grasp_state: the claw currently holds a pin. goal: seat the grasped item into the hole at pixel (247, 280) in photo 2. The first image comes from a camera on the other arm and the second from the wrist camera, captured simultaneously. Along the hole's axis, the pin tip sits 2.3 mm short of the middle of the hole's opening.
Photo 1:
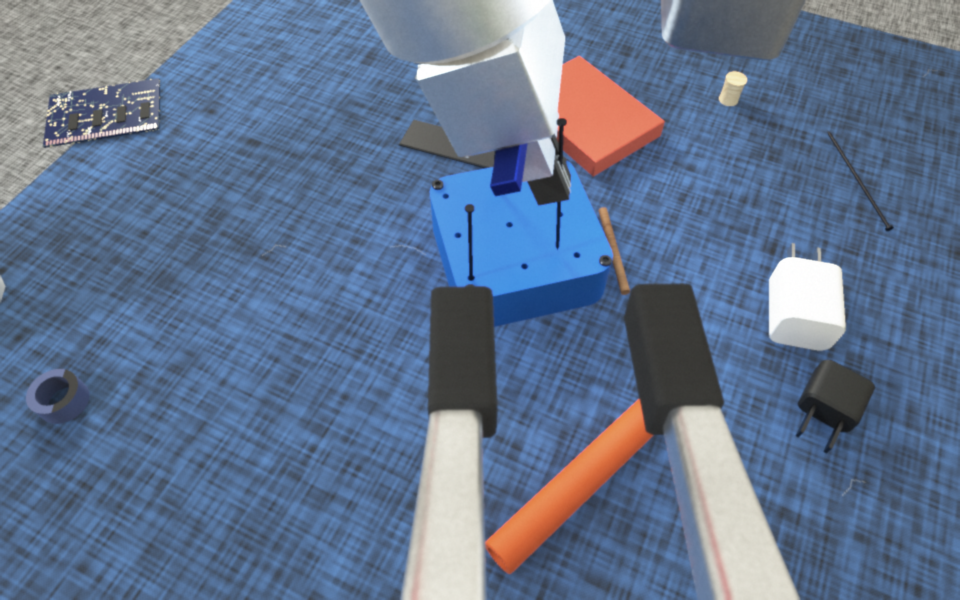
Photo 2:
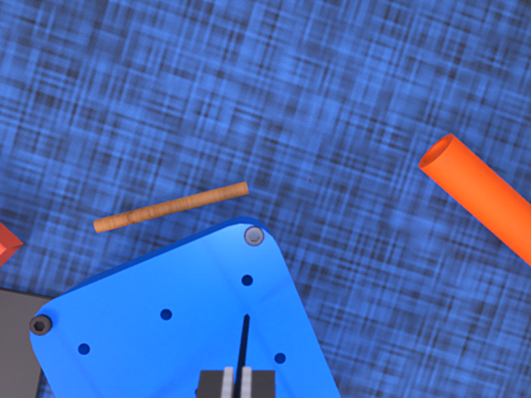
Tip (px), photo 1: [557, 250]
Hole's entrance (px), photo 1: [576, 255]
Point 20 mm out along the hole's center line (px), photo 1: [582, 228]
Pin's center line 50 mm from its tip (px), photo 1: [560, 172]
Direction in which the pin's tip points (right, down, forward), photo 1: [0.07, 0.60, 0.80]
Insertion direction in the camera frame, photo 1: [0.00, 0.55, 0.84]
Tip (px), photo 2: [247, 314]
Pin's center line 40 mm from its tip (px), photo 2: [238, 387]
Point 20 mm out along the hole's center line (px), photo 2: [248, 298]
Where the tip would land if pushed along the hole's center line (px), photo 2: [247, 311]
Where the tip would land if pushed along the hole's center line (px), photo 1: [557, 252]
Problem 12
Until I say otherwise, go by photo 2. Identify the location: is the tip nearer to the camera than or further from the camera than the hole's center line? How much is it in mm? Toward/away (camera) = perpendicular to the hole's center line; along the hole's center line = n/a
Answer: Further, 9.6 mm
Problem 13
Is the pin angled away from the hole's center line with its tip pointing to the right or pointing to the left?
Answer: Right
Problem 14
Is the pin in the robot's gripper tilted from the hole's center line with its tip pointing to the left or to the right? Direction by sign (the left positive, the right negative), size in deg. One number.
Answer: -4
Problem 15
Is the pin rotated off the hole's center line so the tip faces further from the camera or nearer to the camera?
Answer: Nearer
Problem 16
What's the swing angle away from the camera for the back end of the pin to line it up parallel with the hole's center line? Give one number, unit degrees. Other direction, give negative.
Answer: -4
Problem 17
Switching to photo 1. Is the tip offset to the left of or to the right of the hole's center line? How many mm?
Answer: Left, 9.6 mm
